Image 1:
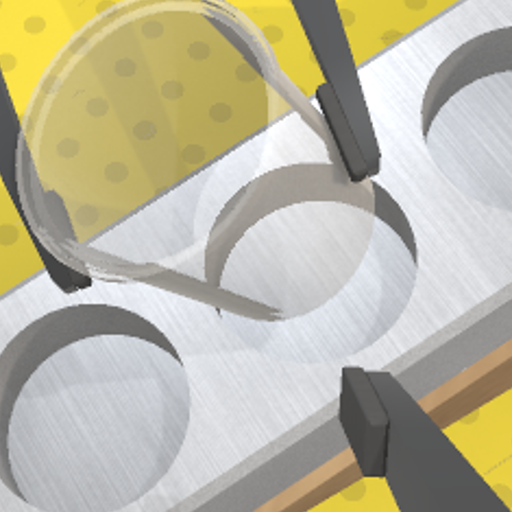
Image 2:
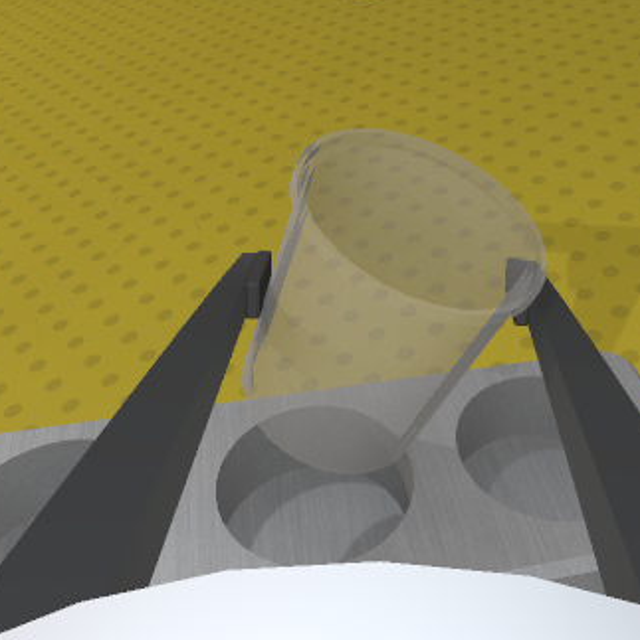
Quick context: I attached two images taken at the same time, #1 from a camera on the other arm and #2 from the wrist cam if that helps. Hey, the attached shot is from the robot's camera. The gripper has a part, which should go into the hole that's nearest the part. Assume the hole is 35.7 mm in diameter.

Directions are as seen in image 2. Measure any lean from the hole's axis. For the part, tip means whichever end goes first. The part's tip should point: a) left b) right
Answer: b

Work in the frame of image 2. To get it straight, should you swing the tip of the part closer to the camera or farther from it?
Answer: closer

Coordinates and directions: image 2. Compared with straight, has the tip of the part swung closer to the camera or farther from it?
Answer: farther

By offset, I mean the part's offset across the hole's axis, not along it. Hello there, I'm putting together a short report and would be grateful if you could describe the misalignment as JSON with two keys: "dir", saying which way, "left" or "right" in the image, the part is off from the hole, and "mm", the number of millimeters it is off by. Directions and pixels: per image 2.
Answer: {"dir": "right", "mm": 2.9}
